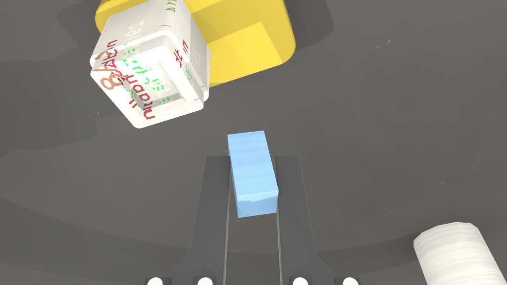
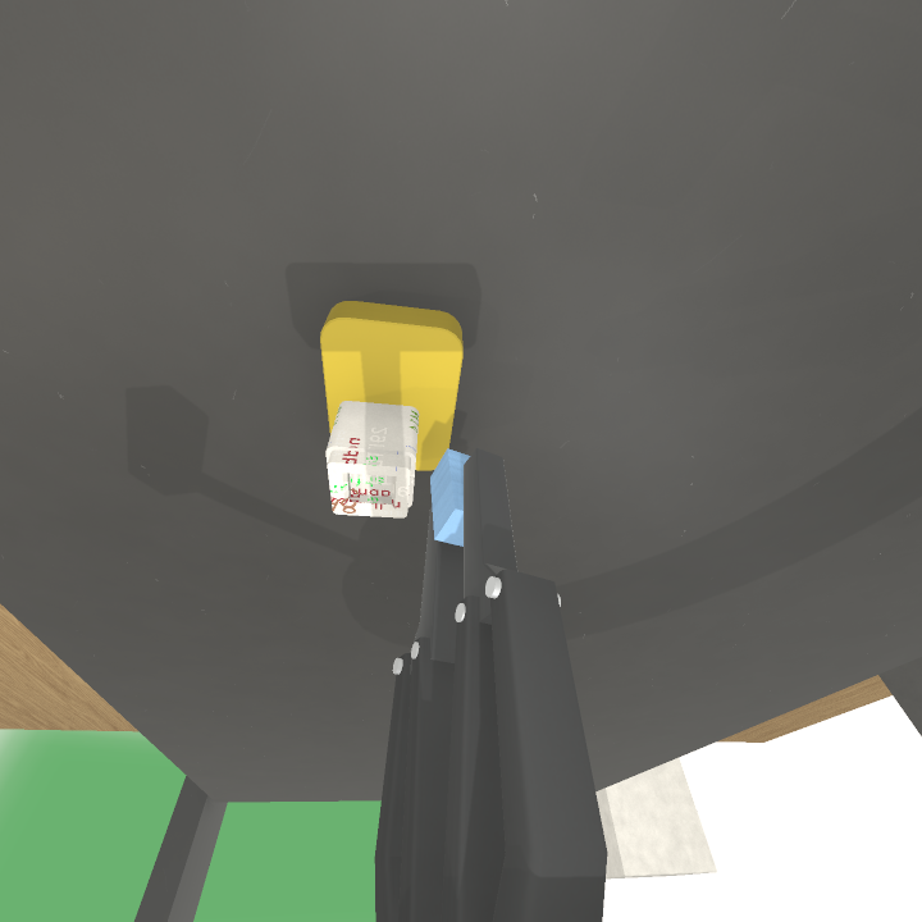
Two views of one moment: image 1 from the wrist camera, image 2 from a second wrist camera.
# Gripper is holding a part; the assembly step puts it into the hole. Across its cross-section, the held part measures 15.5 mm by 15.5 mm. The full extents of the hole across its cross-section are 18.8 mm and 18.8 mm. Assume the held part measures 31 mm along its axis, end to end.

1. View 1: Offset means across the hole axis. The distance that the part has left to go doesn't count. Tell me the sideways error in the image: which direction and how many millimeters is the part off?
Right, 41.3 mm
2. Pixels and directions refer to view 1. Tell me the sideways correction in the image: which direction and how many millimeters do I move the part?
Left, 41.3 mm
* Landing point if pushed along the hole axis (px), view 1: [244, 127]
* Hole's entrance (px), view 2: [369, 492]
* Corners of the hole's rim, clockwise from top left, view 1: [116, 80], [158, 66], [181, 100], [142, 113]
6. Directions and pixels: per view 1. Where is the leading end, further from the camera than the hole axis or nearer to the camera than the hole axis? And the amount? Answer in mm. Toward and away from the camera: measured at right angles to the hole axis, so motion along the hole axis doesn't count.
Further, 16.7 mm
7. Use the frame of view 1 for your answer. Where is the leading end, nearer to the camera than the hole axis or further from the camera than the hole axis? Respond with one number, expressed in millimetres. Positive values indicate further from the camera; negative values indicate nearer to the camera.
16.7
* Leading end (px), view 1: [245, 144]
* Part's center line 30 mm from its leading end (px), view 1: [257, 202]
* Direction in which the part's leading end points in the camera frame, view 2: [-0.11, -0.63, 0.77]
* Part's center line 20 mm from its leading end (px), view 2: [462, 506]
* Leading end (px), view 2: [456, 469]
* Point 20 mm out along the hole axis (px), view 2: [363, 529]
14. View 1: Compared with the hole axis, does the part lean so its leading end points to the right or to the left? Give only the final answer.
Left
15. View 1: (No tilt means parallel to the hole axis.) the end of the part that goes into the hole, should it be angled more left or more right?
right
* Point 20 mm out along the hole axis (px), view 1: [142, 125]
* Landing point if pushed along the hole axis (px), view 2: [456, 450]
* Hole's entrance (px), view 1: [149, 91]
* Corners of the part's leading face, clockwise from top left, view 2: [447, 448], [484, 460], [465, 488], [430, 477]
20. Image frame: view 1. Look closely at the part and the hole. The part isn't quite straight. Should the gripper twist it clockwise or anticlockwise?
anticlockwise
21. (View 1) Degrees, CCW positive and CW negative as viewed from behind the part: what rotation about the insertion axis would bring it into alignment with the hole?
20°
